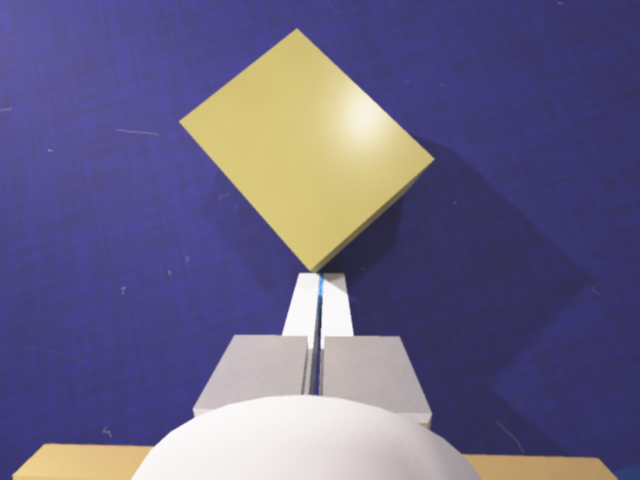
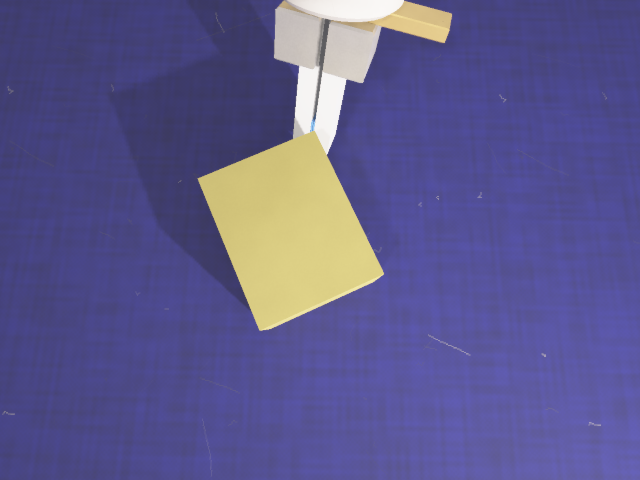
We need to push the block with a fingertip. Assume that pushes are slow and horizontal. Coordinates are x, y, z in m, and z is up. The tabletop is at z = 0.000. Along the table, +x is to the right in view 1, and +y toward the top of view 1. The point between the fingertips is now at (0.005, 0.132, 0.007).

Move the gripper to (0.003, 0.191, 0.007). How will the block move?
It slides along with almost no turn.
